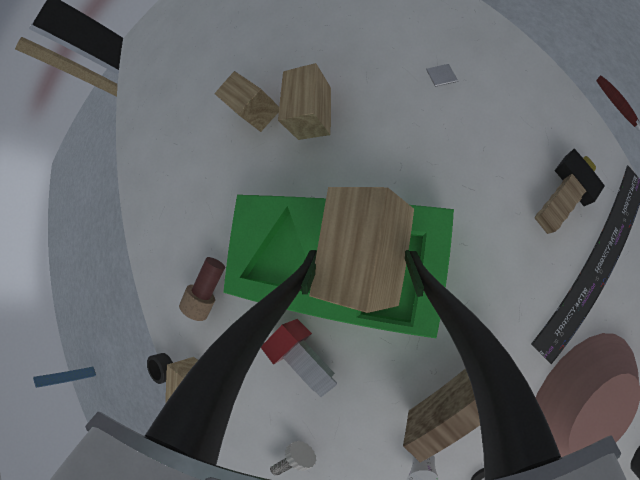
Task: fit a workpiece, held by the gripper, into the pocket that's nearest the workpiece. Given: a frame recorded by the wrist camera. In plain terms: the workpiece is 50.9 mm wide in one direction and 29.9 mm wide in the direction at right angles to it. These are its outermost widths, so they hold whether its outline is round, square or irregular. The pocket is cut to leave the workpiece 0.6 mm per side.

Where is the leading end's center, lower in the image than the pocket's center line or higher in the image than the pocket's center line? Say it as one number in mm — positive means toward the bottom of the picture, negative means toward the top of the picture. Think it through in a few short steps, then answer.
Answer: Leading end at (381, 253), pocket at (391, 276)
Gap along the axis ≈ 14.3 mm
Pushed straight in, it lands at (385, 254)
Its miss has a component of 21.7 px toward the top of the picture
Scale that way ≈ 1.7 px/mm
Offset = 21.7 / 1.7 = 12.8 mm
Answer: -12.8
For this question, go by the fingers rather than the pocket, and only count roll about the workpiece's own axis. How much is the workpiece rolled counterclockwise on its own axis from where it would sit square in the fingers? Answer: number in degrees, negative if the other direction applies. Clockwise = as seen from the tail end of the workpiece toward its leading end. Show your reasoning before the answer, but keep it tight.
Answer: Across its leading end, its midline runs from (373, 298) to (388, 208)
Square in the fingers, that would run from (381, 299) to (381, 208)
So it's rolled about 10° clockwise
Answer: -10
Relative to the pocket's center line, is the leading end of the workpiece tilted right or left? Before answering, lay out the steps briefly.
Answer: Leading end at (381, 253)
30 mm back along its center line: (355, 247)
If it were straight, that would be at (372, 250)
The difference has a component of 17.5 px left
At about 2.22 px/mm, that's 17.5 / 2.22 = 7.9 mm
Its tail end leans asin(7.9 / 30) = 15° that way, so its leading end points right
Answer: right
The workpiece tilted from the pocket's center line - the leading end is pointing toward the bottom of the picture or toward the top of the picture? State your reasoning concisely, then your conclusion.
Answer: Leading end at (381, 253)
30 mm back along its center line: (355, 247)
If it were straight, that would be at (372, 250)
The difference has a component of 3.9 px toward the top of the picture
At about 2.27 px/mm, that's 3.9 / 2.27 = 1.7 mm
Its tail end leans asin(1.7 / 30) = 3° that way, so its leading end points toward the bottom of the picture
Answer: down
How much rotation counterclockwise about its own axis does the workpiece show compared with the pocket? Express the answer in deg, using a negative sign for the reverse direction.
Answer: -2
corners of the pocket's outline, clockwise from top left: (371, 229), (423, 235), (410, 323), (359, 314)
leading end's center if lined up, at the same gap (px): (388, 277)
